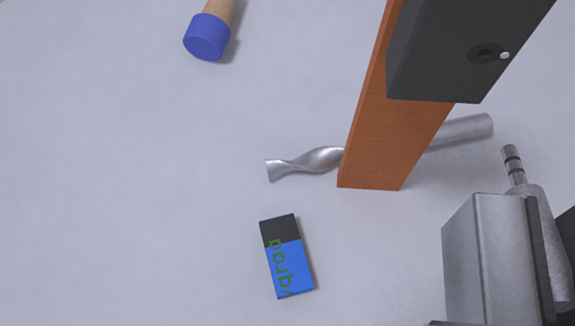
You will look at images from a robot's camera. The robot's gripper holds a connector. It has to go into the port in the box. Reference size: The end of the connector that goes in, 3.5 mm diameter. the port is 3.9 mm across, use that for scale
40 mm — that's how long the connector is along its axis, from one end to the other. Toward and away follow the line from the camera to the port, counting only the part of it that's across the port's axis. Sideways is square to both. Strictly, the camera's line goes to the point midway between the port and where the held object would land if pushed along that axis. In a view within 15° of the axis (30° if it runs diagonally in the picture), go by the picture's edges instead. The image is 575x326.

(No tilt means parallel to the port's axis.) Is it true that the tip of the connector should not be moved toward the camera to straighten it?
No

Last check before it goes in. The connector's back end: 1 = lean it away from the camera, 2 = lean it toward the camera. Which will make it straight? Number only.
1

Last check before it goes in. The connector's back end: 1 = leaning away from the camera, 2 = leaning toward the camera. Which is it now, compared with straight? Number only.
2

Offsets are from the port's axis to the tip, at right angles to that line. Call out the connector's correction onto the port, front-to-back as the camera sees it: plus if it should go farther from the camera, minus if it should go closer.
-9 mm

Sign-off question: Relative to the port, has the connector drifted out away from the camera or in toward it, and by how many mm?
Out away from the camera, 9 mm

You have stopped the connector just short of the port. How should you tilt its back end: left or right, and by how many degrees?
Left, 7.4°

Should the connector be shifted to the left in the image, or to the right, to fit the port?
It should be shifted to the left.

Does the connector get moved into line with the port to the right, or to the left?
left
